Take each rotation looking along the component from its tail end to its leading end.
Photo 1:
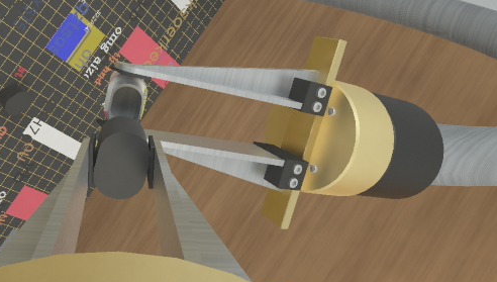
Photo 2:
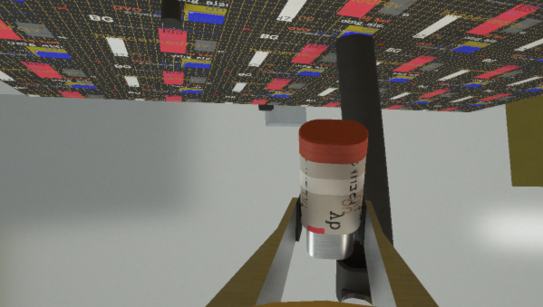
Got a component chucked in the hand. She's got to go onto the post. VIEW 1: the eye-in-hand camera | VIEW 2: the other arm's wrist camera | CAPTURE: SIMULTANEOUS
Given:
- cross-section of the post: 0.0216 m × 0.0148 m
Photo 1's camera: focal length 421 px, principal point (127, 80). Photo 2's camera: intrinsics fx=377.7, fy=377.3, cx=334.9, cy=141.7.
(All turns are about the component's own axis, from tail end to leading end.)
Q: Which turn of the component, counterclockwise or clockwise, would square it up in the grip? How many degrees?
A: Counterclockwise, 11°
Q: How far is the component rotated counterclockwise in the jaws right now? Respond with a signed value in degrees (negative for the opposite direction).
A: -11
